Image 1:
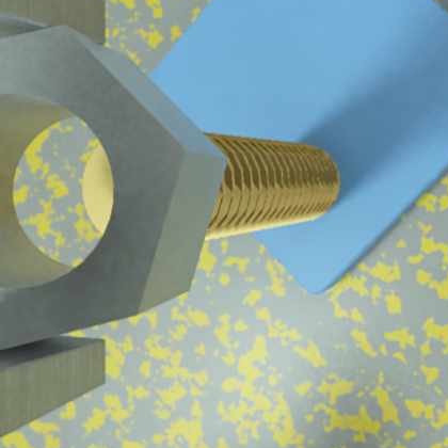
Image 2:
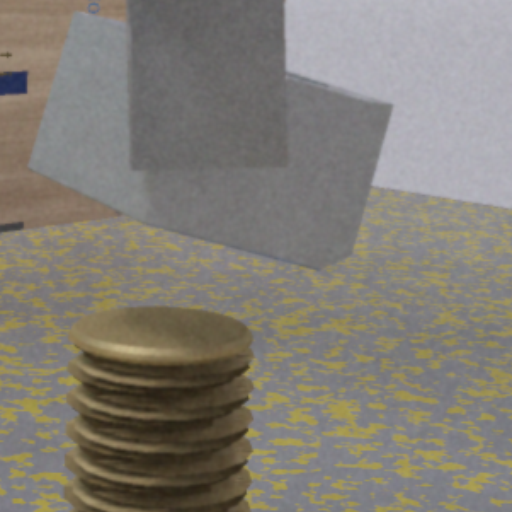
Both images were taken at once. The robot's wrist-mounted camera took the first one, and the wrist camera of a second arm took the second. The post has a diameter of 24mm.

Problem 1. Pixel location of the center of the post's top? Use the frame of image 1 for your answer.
(133, 188)

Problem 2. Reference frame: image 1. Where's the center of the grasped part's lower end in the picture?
(92, 191)

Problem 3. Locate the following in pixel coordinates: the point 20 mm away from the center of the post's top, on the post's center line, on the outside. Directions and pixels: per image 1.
(44, 191)

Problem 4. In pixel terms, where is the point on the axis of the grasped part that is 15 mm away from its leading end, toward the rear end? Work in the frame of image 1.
(38, 191)

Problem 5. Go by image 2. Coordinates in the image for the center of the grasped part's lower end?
(192, 214)

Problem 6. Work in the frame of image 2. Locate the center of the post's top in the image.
(161, 326)

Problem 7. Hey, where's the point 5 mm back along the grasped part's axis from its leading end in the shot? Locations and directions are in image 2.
(203, 175)

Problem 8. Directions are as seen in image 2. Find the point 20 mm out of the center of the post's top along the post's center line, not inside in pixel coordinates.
(165, 166)

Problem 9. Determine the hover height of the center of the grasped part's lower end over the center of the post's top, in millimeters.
14.2

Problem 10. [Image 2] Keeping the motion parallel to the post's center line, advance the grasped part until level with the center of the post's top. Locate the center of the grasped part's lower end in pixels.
(190, 327)

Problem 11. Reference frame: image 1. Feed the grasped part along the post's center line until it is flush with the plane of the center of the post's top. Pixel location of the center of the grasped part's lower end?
(150, 189)

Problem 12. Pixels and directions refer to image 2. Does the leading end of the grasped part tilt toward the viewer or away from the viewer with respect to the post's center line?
toward

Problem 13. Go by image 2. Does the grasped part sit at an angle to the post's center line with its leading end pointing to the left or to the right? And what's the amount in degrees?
15° left

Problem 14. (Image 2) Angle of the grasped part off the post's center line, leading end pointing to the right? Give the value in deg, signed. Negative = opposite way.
-15

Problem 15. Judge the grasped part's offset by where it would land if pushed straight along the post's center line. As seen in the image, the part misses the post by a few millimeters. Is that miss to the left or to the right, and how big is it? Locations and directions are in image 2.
To the right, 3.6 mm

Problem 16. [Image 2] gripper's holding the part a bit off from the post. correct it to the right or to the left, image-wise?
to the left
